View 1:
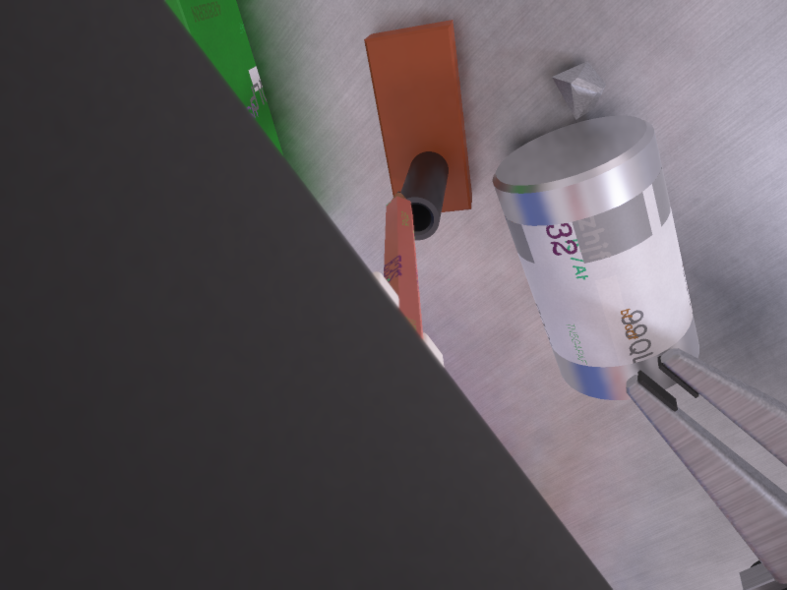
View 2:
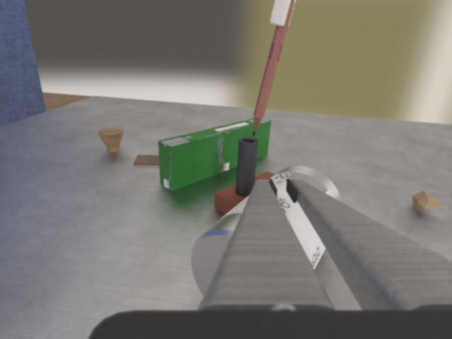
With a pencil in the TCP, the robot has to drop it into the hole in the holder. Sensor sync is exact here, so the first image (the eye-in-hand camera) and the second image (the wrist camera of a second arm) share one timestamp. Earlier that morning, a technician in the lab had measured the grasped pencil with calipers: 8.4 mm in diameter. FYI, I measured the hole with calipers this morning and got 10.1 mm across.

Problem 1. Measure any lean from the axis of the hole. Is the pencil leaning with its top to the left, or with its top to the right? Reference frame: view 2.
Top to the right

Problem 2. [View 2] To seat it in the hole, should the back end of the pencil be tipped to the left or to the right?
left

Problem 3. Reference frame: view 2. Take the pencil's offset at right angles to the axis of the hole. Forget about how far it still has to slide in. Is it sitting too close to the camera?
No

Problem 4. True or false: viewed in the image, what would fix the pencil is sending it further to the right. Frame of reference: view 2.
False

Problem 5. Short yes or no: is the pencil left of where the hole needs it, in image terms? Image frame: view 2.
No

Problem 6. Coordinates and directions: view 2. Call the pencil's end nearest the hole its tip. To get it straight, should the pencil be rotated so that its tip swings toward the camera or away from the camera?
Toward the camera

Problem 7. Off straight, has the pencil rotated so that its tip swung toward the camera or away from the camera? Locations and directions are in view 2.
Away from the camera

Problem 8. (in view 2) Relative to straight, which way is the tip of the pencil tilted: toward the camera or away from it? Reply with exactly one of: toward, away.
away
